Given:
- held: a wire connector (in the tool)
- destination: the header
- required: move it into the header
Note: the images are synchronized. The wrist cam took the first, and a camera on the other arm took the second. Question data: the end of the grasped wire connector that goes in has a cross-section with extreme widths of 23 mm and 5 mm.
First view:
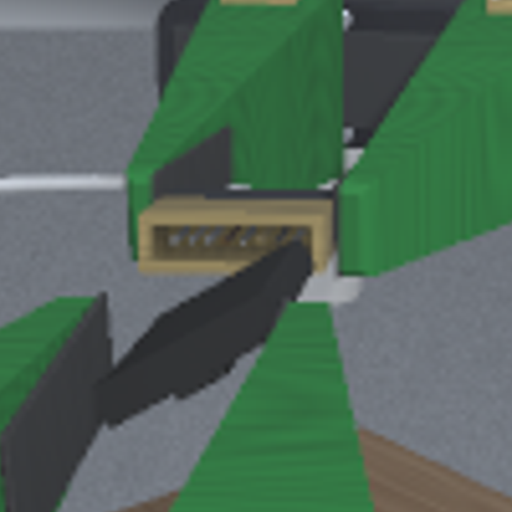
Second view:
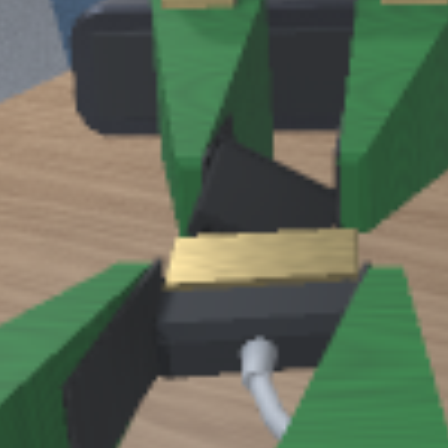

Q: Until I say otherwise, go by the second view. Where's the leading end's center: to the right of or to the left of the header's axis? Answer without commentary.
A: Left
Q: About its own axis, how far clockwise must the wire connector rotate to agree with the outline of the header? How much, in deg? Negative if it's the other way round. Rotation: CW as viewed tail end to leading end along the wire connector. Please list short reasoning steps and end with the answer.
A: Across its leading end, its midline runs from (191, 222) to (323, 283)
Matched to the header, that would run from (184, 256) to (332, 250)
So it's rolled about 31° anticlockwise
=> 31
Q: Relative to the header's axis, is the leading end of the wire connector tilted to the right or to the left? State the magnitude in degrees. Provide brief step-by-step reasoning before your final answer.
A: Leading end at (258, 253)
20 mm back along its center line: (270, 197)
If it were straight, that would be at (265, 192)
The difference has a component of 5.7 px to the right
At about 5.9 px/mm, that's 5.7 / 5.9 = 1.0 mm
Its tail end leans asin(1.0 / 20) = 3° that way, so its leading end points to the left
=> Left, 3°
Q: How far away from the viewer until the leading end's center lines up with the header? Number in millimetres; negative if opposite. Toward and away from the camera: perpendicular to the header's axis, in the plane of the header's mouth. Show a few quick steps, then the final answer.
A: The second view: leading end at (258, 253), header at (268, 257)
The first view: leading end at (237, 291), header at (232, 243)
Let g be the gap along the axis, d the offset away from the second view's camera, and s the offset to the right in the second view
s ≈ -1.6 mm
In the second view it looks 0.6 mm out along the axis: 0.53 g - 0.85 d - 0.01 s = 0.6
In the first view it looks 4.3 mm out along the axis: 0.27 g + 0.61 d + 0.74 s = 4.3
Solving: g = 9.1 mm, d = 5.0 mm
=> -5.0
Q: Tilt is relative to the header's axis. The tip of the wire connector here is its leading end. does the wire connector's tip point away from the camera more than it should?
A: no
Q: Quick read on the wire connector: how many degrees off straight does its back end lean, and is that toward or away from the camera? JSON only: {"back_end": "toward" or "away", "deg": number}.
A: {"back_end": "away", "deg": 3}
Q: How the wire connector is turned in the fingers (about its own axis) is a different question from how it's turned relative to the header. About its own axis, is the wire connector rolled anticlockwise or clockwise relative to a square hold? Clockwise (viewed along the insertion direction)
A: Anticlockwise
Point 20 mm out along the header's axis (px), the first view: (204, 275)
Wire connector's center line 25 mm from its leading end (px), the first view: (192, 351)
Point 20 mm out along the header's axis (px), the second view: (275, 193)
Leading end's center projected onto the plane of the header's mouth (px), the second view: (254, 285)
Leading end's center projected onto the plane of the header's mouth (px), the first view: (249, 276)
